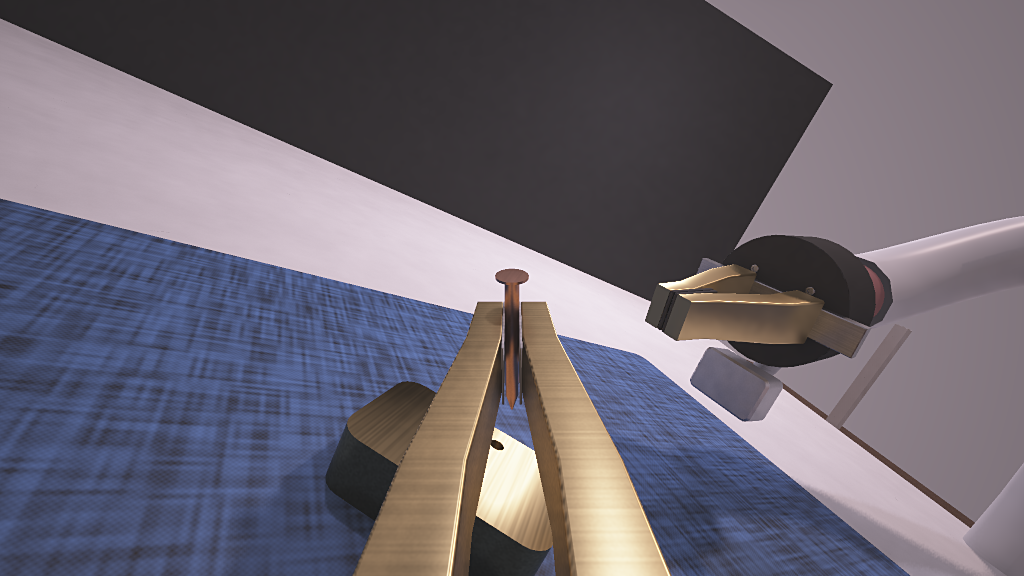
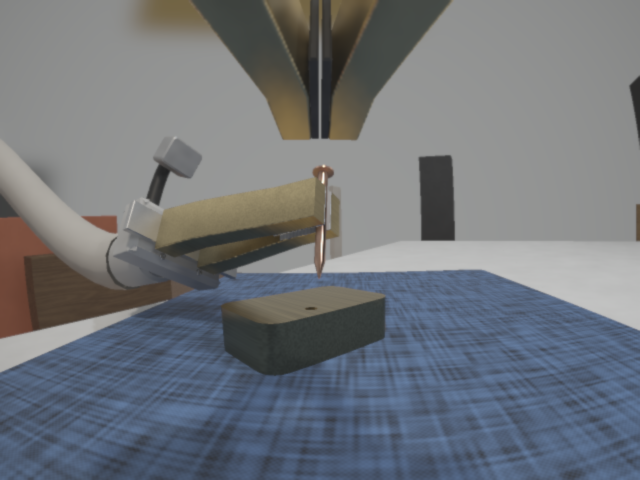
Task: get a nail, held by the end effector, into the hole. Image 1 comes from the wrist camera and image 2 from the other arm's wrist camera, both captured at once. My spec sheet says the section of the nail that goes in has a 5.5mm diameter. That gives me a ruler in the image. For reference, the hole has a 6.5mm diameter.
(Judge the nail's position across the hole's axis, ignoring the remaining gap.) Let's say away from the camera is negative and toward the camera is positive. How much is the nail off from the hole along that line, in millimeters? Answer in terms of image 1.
-4.8 mm
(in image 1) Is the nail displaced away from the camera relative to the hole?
Yes
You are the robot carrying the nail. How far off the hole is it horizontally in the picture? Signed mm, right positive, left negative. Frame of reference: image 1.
-1.4 mm
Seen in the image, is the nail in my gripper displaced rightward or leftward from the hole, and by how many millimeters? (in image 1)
Leftward, 1.4 mm
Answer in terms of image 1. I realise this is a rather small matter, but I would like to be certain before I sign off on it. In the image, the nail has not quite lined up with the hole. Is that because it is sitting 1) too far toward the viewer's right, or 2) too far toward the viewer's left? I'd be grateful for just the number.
2
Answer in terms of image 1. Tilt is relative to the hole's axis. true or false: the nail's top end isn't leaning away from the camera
true
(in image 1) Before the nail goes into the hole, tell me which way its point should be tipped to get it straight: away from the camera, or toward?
Toward
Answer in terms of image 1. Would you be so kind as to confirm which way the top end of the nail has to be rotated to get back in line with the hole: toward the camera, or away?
Away
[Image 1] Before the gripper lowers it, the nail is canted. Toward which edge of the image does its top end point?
Left
